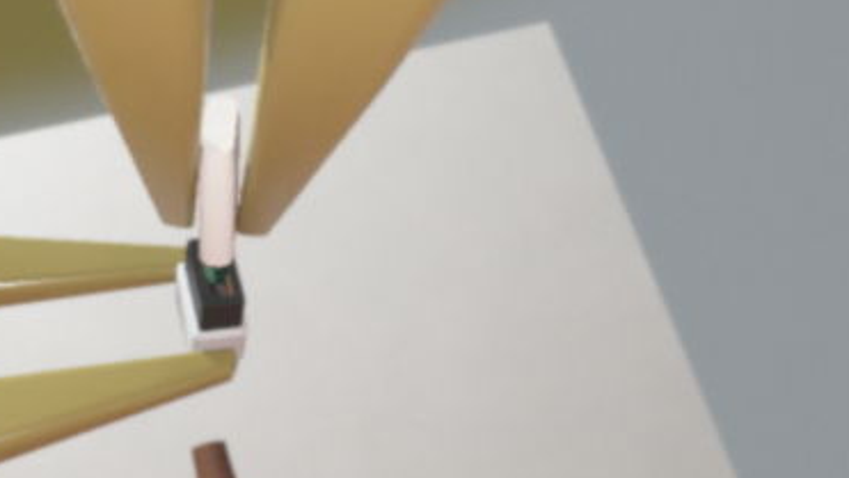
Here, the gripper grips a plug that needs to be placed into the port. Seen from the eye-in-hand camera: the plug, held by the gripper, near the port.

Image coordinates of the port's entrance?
(215, 270)
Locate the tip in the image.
(218, 259)
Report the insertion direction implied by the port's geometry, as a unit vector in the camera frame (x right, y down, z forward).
[-0.08, 0.58, 0.81]
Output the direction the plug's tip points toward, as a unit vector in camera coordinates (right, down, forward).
[-0.01, 0.59, 0.81]
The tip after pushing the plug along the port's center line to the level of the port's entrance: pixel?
(215, 290)
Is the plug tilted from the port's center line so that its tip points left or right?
Right
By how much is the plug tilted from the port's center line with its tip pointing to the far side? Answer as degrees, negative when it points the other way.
0
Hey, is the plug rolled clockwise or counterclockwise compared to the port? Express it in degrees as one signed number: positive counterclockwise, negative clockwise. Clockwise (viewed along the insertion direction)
-16
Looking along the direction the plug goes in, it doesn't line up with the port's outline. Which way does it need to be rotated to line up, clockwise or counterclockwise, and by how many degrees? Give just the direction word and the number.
counterclockwise 16
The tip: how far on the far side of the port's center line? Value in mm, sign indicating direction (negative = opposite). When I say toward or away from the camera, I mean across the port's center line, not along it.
-6
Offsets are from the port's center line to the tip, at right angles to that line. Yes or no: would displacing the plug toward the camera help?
No
